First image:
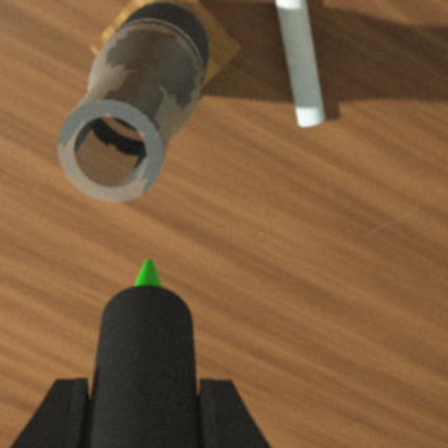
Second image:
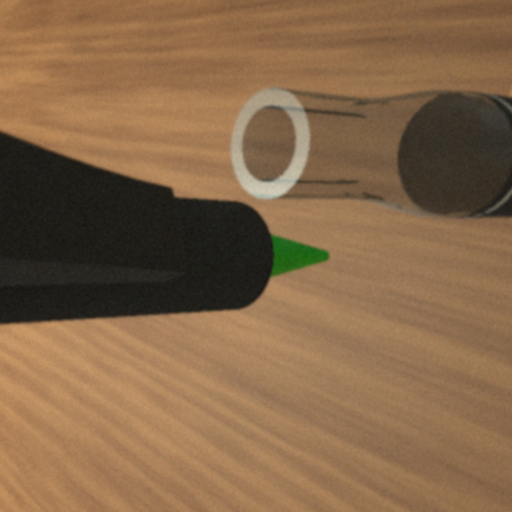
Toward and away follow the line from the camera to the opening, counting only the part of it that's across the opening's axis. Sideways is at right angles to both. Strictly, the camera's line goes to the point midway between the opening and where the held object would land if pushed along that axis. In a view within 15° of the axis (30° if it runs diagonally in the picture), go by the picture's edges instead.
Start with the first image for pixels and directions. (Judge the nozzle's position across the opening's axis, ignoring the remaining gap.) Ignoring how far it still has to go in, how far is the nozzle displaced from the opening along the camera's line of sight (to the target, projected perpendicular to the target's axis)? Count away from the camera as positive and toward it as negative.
+21.1 mm
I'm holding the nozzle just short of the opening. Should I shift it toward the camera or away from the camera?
I should shift it toward the camera.
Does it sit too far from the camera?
Yes.
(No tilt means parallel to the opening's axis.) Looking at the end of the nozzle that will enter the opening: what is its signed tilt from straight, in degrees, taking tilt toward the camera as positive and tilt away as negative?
-2°
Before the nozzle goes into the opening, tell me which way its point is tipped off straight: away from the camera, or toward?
Away
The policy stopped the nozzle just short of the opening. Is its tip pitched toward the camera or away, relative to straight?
Its tip is pitched away from the camera.
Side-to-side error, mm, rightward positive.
16.1 mm
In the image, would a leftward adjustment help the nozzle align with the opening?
Yes
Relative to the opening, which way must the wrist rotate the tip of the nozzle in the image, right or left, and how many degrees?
Right, 6 degrees
